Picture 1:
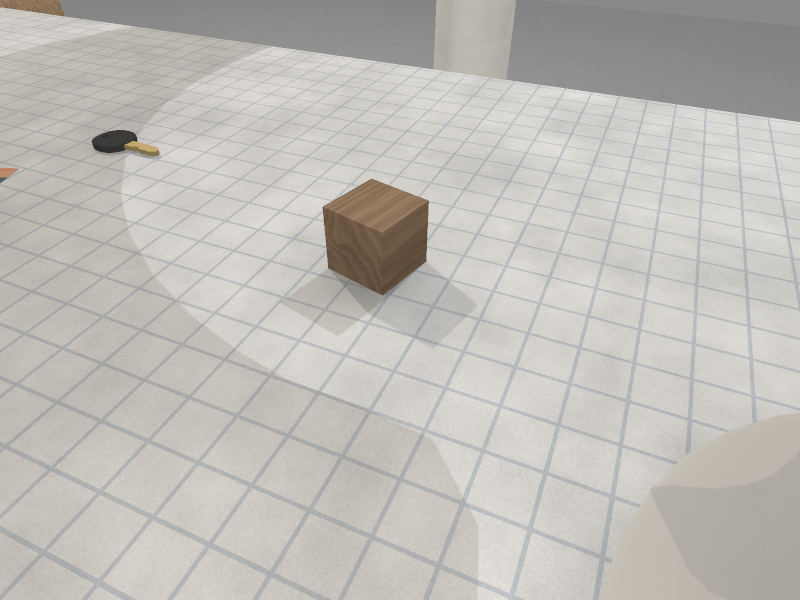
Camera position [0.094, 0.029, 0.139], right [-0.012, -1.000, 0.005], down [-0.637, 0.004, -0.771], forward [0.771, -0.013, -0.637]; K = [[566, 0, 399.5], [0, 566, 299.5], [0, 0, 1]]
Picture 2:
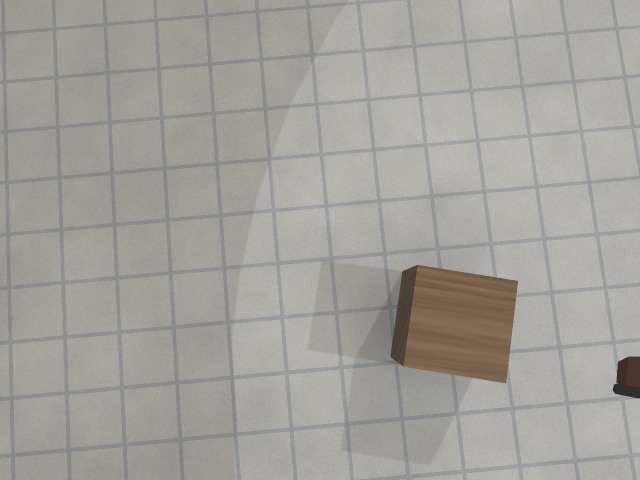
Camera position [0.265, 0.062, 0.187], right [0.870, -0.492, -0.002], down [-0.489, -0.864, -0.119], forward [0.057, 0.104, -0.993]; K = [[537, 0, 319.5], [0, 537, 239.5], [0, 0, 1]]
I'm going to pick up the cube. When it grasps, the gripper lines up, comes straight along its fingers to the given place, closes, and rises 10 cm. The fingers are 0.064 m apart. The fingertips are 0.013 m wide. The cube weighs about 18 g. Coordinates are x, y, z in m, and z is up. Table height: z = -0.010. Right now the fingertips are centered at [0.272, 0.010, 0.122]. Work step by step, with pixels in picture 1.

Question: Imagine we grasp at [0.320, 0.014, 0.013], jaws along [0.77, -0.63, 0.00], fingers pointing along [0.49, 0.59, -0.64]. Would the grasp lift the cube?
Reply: Open fingertips: [379, 226] and [464, 171]
Their height above the table: 0.023 m
Way in: a finger hits the cube at [399, 219].
Answer: No
